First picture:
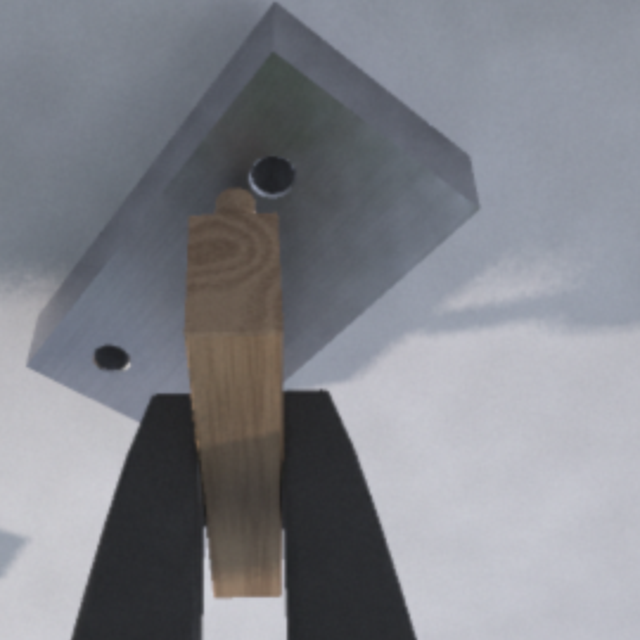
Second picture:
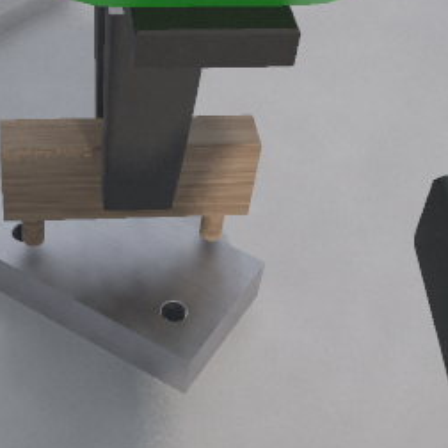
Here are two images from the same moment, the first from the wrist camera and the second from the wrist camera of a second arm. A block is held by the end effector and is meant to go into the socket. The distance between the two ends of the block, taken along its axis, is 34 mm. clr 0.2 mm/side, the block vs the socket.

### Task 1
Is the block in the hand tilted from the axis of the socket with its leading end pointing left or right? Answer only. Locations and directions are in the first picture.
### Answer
left
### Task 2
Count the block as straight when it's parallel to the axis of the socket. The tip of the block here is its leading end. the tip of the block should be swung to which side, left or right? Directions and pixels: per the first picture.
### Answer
right
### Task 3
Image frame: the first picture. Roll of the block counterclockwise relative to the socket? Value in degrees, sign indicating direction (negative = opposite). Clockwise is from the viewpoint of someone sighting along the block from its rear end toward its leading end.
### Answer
38.3
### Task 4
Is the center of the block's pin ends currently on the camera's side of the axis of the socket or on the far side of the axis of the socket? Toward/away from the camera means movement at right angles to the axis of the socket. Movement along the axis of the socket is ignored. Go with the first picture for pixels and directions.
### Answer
far side
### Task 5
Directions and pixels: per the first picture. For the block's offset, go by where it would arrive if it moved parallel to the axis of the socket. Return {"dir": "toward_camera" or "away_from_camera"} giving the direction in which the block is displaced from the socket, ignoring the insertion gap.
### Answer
{"dir": "away_from_camera"}
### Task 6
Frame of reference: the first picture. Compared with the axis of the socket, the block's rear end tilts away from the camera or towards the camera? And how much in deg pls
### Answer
away, 0.5°
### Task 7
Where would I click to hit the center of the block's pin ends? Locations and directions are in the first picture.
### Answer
x=240, y=321
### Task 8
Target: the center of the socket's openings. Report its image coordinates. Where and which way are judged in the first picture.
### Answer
x=183, y=277
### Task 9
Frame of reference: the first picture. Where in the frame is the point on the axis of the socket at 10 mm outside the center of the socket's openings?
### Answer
x=178, y=321
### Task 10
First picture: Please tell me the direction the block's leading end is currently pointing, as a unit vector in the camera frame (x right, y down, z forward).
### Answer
[0.00, -0.80, 0.59]
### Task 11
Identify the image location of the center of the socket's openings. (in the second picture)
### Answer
x=96, y=270
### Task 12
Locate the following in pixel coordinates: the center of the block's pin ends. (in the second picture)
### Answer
x=122, y=237
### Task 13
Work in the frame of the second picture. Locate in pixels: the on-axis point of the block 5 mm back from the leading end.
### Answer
x=123, y=223
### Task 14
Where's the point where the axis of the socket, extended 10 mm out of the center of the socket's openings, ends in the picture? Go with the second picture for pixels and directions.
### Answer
x=97, y=243
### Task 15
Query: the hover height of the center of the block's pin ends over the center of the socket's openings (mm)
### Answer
2.2 mm
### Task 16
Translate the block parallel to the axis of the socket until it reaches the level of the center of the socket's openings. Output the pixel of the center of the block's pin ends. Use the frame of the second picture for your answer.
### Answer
x=122, y=243
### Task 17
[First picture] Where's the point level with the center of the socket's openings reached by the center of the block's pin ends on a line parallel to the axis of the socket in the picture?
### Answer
x=240, y=312
